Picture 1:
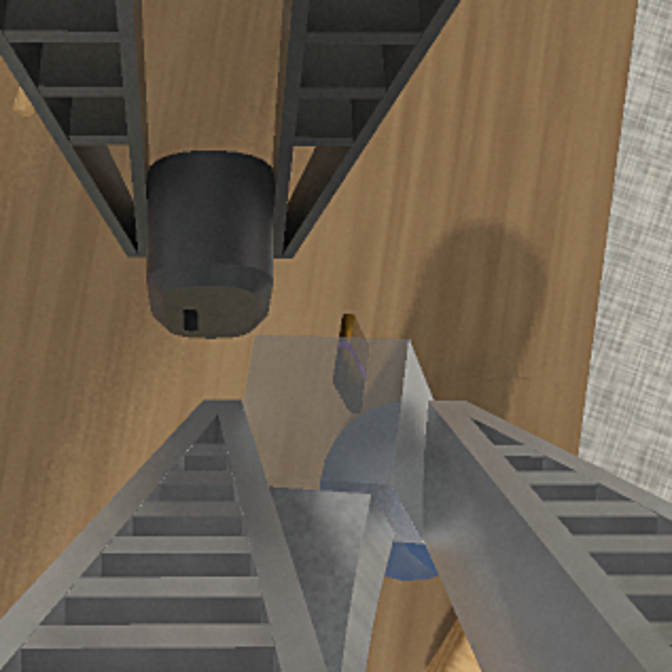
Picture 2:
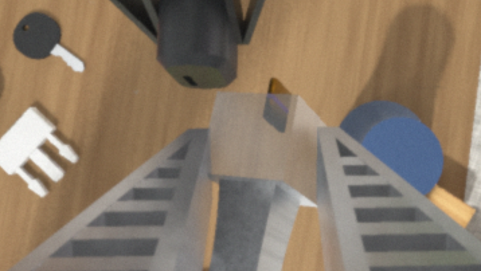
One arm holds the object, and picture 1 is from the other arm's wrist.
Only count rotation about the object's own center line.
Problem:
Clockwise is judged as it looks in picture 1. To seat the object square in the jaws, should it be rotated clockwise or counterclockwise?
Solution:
clockwise
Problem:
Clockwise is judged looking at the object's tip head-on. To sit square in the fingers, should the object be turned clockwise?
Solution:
no
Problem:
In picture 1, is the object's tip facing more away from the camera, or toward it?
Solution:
away
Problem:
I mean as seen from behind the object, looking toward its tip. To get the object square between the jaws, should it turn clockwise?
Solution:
yes
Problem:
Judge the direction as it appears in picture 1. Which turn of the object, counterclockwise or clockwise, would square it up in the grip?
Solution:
clockwise
